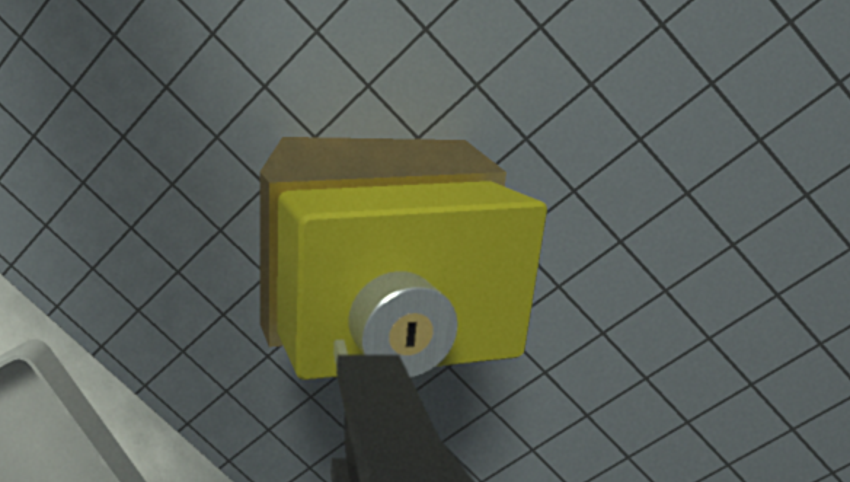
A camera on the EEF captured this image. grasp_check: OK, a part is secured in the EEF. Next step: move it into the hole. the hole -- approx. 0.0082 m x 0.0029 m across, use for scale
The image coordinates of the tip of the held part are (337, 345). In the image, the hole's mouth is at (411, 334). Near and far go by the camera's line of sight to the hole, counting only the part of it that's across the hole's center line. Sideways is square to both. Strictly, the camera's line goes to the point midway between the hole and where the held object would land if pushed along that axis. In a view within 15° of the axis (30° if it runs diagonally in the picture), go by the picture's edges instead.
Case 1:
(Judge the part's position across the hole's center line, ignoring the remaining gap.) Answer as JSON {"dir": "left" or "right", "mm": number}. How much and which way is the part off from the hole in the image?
{"dir": "left", "mm": 18.3}
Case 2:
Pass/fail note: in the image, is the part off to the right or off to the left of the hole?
Off to the left
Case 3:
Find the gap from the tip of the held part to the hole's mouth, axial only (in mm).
1.6 mm
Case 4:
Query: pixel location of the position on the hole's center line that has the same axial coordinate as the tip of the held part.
(413, 337)
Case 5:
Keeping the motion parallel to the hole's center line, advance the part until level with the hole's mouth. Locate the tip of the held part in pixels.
(336, 342)
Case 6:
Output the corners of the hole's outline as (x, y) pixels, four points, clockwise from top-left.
(407, 322), (417, 321), (414, 346), (405, 347)
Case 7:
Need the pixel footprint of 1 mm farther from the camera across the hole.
2.9
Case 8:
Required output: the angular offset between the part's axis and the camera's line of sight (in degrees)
33°
